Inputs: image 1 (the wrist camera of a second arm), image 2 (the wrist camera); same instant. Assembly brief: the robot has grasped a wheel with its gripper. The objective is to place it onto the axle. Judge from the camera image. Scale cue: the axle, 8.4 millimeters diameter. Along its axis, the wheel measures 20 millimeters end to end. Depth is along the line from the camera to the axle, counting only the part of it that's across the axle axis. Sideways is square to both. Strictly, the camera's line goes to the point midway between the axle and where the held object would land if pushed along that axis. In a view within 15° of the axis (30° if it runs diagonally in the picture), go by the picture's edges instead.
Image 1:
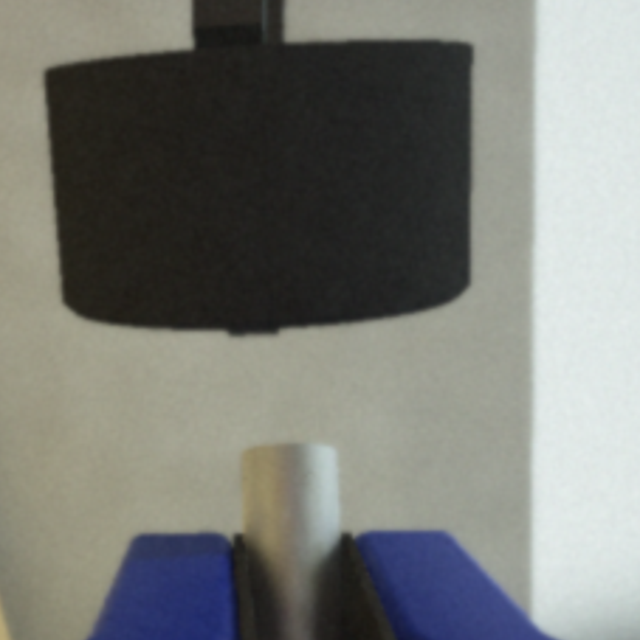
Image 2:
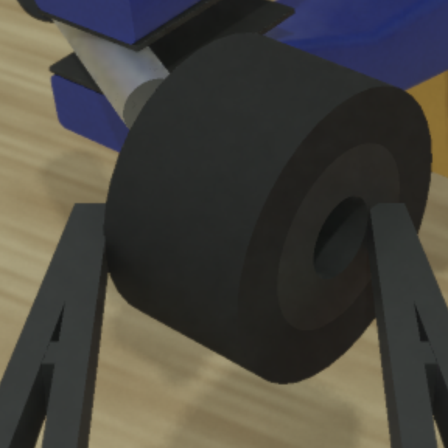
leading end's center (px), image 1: [263, 296]
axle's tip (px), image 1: [288, 452]
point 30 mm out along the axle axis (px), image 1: [279, 140]
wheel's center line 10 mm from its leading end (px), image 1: [259, 184]
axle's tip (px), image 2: [154, 108]
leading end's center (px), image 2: [205, 174]
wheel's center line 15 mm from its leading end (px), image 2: [303, 220]
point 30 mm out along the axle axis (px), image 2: [248, 234]
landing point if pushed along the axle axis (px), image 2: [163, 118]
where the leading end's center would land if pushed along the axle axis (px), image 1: [267, 450]

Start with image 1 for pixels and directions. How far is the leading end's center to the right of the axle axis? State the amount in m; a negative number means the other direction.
-0.0018

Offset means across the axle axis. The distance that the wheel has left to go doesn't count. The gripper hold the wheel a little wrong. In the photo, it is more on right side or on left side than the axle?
Left side

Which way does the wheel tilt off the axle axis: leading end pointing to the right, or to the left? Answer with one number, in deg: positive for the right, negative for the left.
0

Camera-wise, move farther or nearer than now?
Farther

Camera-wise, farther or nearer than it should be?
Nearer

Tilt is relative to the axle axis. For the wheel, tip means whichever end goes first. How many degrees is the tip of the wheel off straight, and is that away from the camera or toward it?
27°, away from the camera
